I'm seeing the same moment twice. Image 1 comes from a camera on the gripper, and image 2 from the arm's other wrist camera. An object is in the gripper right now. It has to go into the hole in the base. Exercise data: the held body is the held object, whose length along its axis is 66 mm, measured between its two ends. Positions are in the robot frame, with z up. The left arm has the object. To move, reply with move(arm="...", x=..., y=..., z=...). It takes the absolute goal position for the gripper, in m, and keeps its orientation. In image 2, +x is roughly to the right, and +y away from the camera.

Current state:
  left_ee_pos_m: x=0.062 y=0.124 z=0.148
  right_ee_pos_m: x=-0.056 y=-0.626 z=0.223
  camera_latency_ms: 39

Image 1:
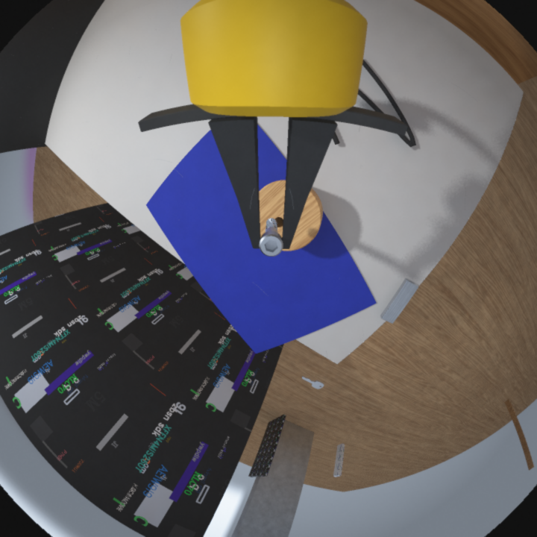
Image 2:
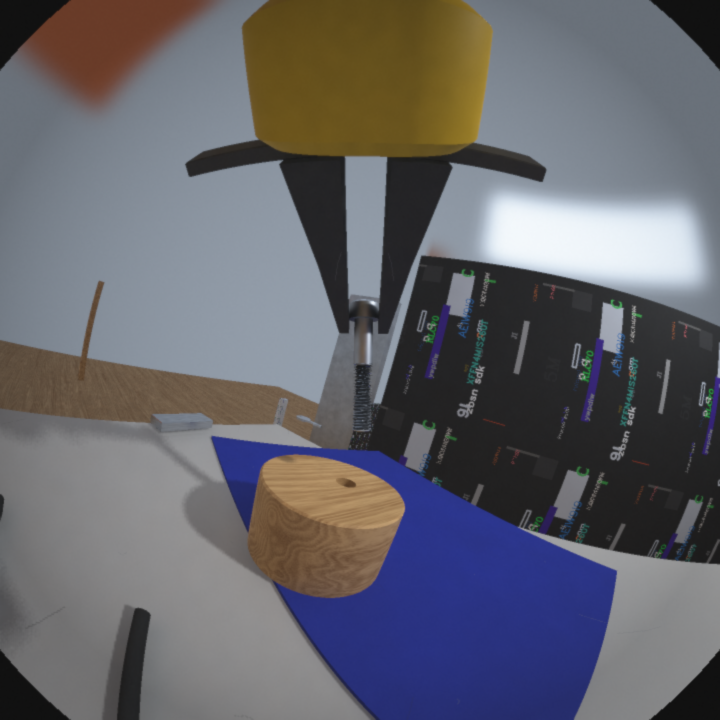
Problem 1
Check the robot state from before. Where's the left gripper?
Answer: x=0.062 y=0.124 z=0.148
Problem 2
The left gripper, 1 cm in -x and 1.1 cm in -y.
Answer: move(arm="left", x=0.052, y=0.113, z=0.148)
